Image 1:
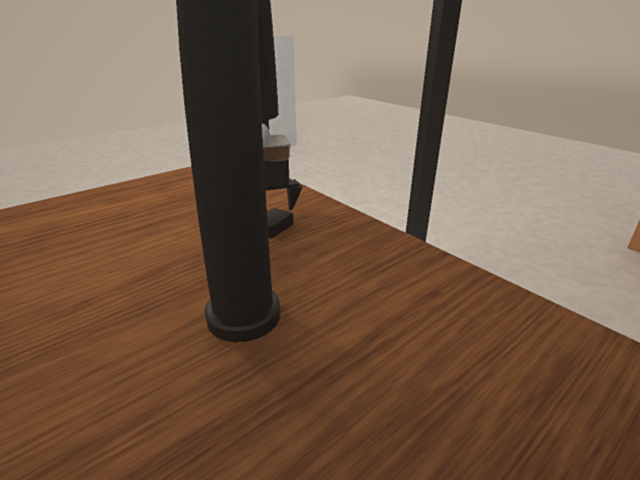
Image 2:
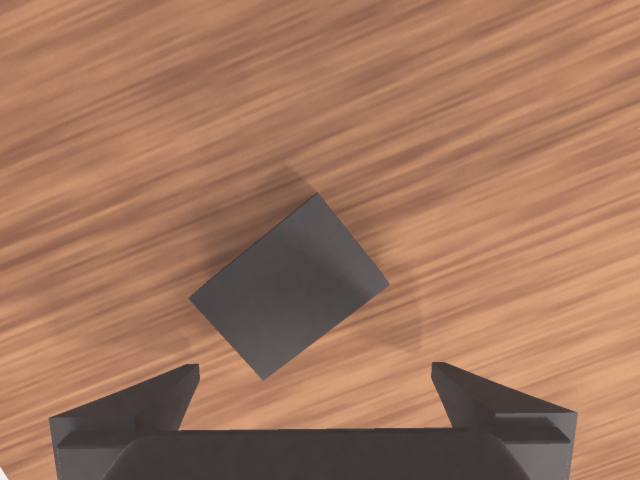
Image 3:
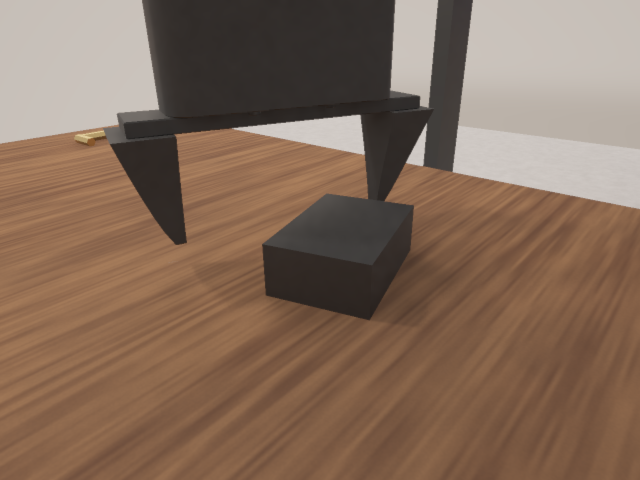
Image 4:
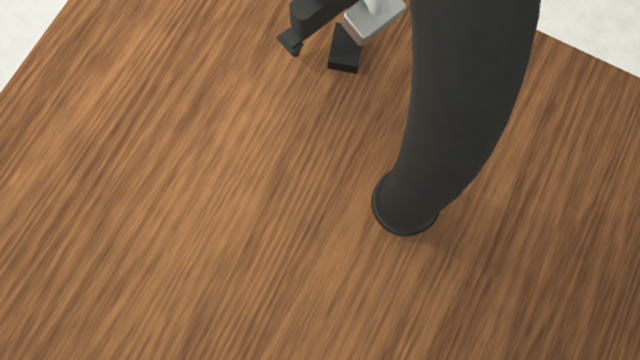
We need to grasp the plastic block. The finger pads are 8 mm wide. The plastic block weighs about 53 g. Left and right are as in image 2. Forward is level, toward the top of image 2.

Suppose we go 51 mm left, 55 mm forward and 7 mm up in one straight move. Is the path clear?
No
